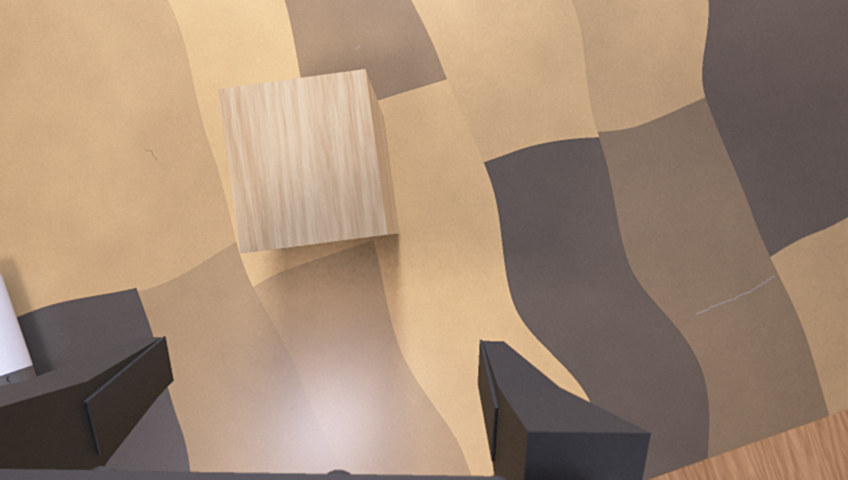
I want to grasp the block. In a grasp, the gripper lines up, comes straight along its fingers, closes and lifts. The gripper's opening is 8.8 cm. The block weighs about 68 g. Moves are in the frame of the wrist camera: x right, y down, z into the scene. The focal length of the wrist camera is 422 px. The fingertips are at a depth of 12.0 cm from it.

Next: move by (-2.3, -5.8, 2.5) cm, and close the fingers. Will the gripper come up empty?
No

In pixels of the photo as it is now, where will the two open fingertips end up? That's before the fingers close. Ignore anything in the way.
(146, 170) and (401, 171)

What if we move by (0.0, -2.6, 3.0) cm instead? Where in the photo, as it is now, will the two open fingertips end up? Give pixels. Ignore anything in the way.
(221, 261) and (467, 264)
